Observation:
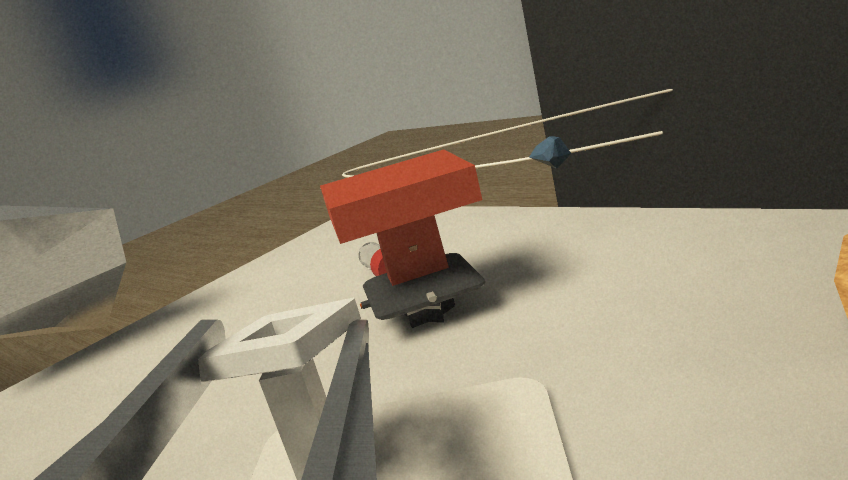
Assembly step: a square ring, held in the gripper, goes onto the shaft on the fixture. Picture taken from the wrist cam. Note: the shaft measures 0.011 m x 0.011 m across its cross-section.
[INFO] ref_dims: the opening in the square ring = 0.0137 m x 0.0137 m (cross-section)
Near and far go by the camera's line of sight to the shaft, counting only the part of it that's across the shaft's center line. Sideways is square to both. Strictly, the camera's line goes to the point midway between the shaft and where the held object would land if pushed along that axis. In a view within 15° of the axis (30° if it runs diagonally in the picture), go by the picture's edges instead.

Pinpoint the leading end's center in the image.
(285, 349)
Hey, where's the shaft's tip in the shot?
(285, 364)
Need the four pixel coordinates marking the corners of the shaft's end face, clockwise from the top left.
(270, 357), (309, 349), (301, 371), (258, 380)
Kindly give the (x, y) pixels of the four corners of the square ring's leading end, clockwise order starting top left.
(198, 383), (271, 335), (363, 318), (302, 367)
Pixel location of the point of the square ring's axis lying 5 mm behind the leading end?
(278, 330)
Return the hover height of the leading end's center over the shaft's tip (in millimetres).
5.0 mm
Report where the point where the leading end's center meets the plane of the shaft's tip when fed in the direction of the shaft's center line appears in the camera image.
(291, 366)
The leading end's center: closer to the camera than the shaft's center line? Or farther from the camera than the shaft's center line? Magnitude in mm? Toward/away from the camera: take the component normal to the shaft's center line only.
Closer, 2.4 mm
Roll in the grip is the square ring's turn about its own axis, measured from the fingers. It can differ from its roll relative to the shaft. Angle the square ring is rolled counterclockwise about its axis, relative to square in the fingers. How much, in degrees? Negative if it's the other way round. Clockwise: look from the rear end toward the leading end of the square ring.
-21.5
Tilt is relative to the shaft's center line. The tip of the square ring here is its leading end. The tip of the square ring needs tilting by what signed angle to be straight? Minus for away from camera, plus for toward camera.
-10.9°
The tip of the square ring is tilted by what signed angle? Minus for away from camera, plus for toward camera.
+10.9°
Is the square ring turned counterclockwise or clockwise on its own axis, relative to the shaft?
Clockwise
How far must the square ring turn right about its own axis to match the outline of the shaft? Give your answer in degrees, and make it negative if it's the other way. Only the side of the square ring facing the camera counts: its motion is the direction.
17.4
